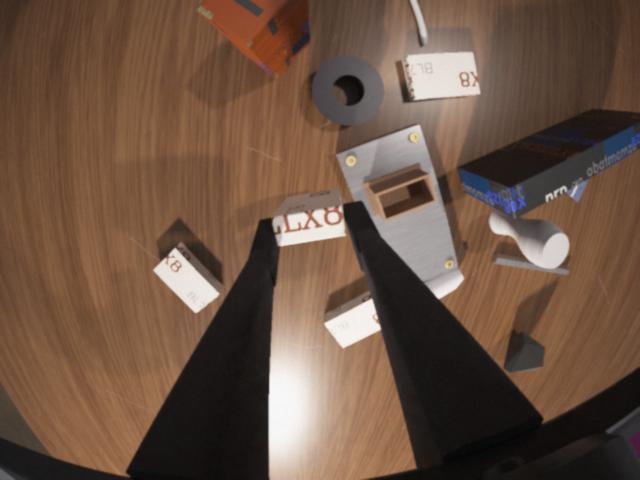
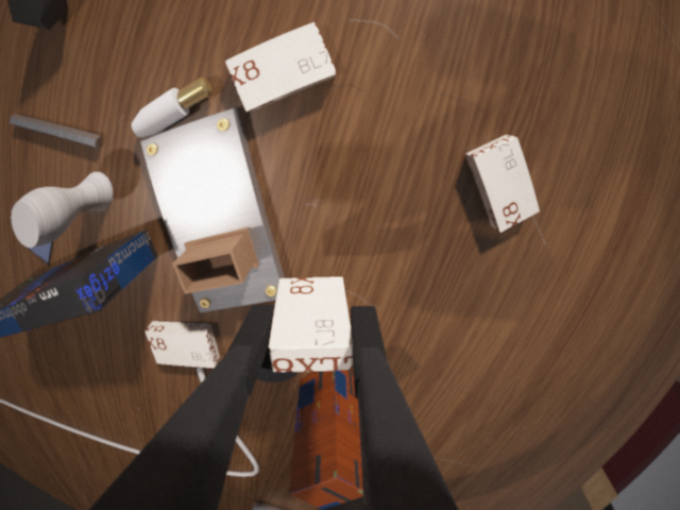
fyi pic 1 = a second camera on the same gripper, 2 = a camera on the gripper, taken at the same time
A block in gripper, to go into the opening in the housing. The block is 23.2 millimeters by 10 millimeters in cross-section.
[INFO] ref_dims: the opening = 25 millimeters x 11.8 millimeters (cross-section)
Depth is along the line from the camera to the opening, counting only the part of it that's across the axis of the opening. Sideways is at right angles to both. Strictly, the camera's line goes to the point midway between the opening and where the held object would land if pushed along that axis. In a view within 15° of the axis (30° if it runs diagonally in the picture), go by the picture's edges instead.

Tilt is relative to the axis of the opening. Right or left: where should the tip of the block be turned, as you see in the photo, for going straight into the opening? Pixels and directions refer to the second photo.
right
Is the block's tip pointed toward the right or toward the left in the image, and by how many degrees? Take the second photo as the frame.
Toward the left, 4°
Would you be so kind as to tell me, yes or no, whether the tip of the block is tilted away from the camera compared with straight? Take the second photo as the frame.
No
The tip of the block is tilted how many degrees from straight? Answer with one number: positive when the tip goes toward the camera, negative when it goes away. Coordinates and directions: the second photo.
+2°
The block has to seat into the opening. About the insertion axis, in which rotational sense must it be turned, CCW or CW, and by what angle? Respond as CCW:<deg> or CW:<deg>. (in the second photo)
CCW:12
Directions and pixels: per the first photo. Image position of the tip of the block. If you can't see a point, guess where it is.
[315, 203]
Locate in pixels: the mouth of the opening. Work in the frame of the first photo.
[407, 198]
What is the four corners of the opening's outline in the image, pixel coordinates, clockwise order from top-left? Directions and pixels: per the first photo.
[378, 195], [427, 177], [434, 200], [386, 218]
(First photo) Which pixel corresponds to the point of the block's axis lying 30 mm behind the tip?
[310, 220]
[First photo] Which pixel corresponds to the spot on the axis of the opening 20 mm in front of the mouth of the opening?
[420, 209]
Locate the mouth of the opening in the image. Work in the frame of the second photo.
[206, 273]
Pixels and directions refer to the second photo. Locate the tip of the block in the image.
[311, 288]
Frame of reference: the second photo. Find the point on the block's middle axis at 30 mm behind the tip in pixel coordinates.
[311, 341]
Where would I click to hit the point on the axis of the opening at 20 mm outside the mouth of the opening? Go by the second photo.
[188, 298]
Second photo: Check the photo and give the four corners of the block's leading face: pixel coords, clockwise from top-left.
[281, 279], [340, 277], [340, 297], [283, 299]
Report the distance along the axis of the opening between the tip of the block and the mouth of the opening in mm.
2.6 mm
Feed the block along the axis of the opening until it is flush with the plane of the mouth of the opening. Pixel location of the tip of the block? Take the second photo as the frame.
[311, 285]
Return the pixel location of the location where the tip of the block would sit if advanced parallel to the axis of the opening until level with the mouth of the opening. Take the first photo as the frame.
[315, 202]
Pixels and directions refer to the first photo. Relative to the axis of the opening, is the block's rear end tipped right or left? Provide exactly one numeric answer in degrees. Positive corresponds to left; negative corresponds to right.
1
